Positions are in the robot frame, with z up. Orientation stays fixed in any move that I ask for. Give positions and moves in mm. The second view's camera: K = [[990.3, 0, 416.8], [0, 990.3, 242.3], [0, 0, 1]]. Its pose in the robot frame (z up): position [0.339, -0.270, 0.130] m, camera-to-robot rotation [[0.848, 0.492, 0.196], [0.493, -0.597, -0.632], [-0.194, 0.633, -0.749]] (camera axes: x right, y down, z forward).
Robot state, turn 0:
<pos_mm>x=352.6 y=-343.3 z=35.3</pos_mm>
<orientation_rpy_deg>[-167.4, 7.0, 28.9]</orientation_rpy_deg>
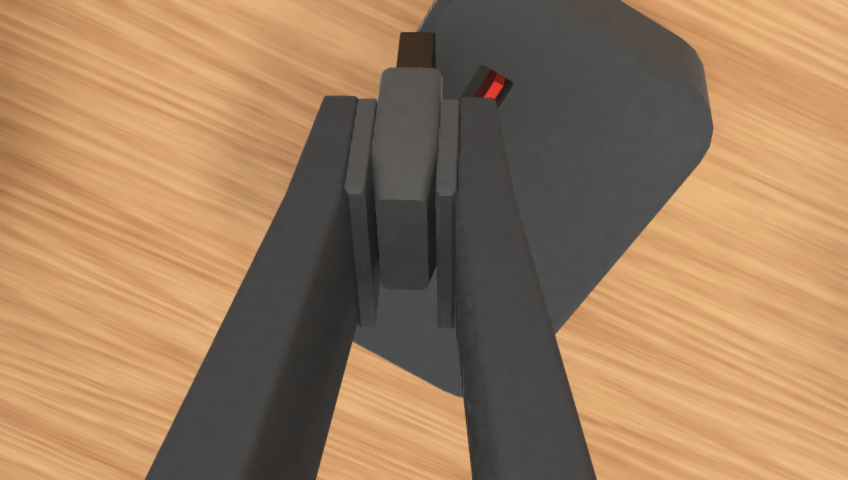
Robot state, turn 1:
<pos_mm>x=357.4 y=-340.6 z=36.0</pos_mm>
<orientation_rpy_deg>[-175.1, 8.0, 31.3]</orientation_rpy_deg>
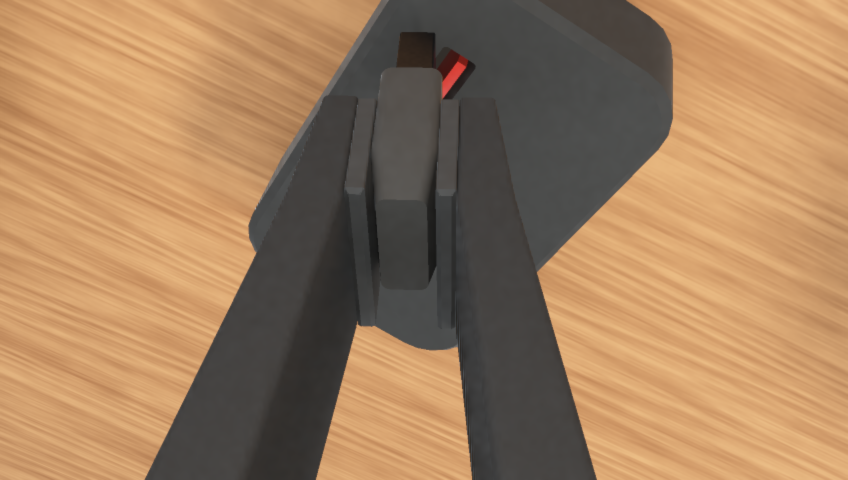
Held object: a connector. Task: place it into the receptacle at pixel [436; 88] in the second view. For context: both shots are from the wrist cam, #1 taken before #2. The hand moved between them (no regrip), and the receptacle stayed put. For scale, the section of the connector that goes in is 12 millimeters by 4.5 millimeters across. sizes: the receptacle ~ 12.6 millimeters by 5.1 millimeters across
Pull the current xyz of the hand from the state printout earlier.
x=357.4 y=-340.6 z=36.0
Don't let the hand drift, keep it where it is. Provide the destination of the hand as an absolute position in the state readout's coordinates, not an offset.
x=357.4 y=-340.6 z=36.0
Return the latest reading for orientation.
[-175.1, 8.0, 31.3]
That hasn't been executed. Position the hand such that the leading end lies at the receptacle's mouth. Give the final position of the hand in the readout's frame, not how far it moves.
x=361.0 y=-342.7 z=34.2
